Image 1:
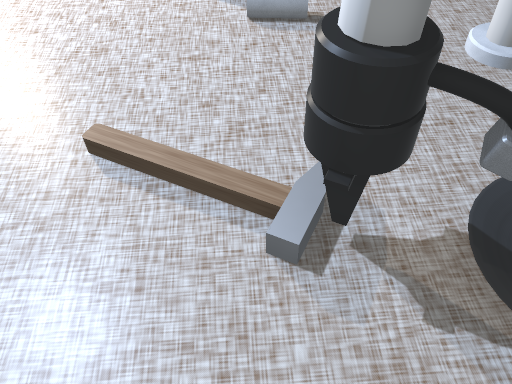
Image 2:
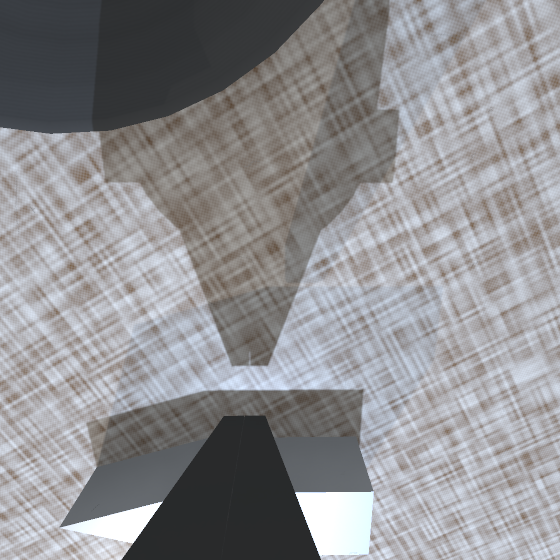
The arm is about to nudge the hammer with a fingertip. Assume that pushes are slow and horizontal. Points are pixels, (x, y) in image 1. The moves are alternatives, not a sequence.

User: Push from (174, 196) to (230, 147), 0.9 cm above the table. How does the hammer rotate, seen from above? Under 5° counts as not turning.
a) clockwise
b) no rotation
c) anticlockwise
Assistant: a

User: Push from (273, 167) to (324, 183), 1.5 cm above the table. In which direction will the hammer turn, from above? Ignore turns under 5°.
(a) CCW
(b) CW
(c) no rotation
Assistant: b

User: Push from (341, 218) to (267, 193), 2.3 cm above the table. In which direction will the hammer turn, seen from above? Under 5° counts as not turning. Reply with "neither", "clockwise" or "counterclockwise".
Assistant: neither

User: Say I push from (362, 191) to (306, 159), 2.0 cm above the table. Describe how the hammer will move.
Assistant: It slides, and turns counterclockwise by about 25° (seen from above).

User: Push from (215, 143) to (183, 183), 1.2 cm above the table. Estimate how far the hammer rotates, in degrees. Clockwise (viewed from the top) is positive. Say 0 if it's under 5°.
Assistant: -20

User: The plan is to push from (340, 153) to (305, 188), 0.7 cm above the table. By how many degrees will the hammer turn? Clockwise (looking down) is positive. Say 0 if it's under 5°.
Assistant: 0

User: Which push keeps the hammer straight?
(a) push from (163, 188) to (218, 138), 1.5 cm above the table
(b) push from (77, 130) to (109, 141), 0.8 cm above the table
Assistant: (b)

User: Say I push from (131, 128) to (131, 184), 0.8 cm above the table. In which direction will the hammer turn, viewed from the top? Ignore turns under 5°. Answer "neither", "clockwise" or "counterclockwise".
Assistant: counterclockwise

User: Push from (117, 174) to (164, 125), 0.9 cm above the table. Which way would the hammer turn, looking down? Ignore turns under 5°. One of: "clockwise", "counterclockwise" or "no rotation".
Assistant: clockwise

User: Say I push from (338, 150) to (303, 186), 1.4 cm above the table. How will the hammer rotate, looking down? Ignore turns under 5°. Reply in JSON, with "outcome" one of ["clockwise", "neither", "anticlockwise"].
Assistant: {"outcome": "neither"}

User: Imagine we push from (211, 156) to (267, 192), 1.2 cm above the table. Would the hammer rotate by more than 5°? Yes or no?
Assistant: Yes
